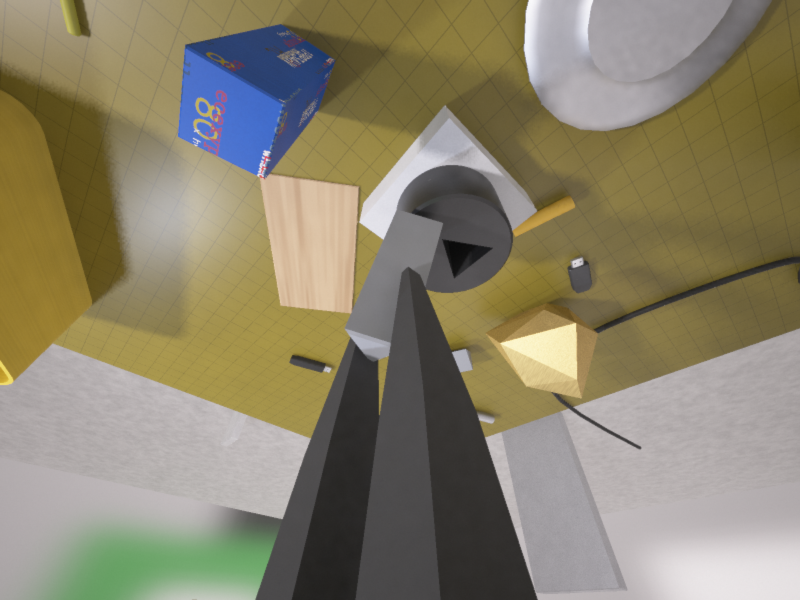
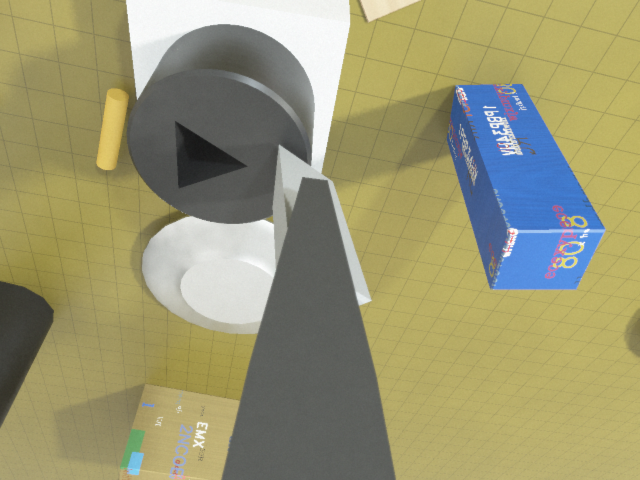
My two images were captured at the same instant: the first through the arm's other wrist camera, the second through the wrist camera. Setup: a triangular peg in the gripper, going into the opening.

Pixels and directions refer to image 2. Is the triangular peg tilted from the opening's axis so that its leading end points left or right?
left
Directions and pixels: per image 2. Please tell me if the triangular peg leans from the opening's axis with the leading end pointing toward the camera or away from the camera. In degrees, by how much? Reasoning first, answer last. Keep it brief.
If it were straight, the triangular peg would be seen about 37° from end-on
It's seen about 22° from end-on
Its rear end leans 37 - 22 = 15° toward the camera, so its leading end points away from the camera
So: away, 15°
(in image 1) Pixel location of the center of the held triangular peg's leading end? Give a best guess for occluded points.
(417, 225)
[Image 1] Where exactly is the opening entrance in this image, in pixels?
(463, 256)
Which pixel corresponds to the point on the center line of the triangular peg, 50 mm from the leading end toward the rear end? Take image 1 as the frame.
(387, 310)
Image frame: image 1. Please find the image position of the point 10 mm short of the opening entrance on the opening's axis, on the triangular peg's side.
(465, 268)
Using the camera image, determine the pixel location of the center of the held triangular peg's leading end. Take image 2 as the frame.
(294, 177)
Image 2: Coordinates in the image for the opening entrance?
(200, 159)
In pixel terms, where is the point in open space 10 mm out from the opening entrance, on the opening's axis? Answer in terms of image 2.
(194, 178)
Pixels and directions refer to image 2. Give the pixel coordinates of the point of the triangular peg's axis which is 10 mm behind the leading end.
(296, 189)
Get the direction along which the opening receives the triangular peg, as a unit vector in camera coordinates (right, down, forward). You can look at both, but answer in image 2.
[0.02, -0.69, 0.72]
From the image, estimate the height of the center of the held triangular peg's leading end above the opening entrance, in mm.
3.5 mm
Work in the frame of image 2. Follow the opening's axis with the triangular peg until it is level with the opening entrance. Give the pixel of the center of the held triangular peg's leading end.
(295, 170)
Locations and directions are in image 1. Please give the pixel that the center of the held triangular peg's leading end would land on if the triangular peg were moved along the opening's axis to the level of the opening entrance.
(417, 221)
